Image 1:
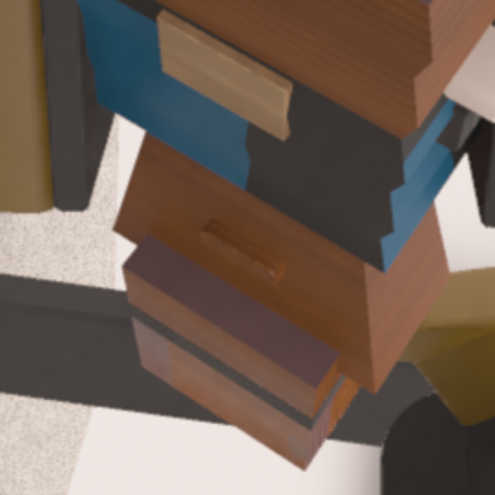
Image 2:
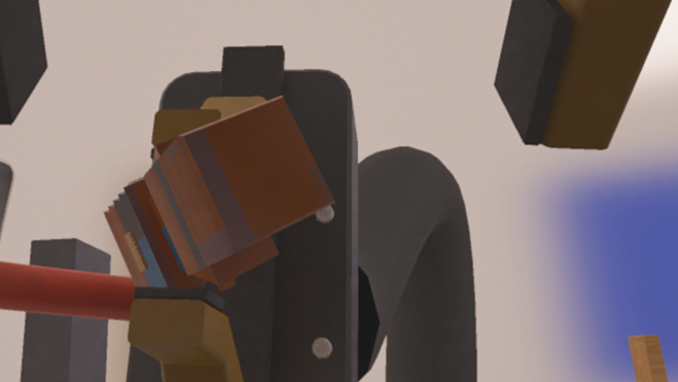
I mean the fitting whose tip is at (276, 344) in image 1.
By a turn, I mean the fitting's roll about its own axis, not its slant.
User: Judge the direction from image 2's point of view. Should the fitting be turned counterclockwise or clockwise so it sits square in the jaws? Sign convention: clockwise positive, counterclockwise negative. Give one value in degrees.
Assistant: 31
